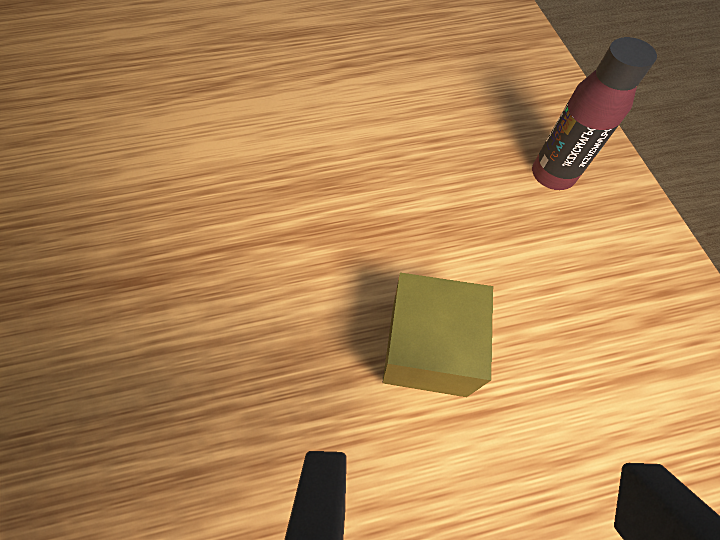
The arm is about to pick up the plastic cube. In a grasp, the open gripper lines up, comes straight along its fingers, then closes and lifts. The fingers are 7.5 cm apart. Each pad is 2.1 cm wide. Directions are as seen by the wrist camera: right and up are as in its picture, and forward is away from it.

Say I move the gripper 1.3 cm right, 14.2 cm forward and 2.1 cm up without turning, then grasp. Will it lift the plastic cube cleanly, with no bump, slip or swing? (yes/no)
yes

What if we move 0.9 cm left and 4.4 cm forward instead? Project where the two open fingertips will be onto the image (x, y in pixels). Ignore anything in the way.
(326, 423) and (519, 431)

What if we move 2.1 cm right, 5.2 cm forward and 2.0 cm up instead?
(401, 367) and (586, 374)

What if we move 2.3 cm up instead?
(346, 403) and (615, 413)

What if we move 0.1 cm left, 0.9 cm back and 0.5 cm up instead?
(342, 482) and (634, 494)

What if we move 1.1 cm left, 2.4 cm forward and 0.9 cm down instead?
(316, 472) and (537, 481)

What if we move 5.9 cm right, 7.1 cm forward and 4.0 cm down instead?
(480, 488) and (646, 494)
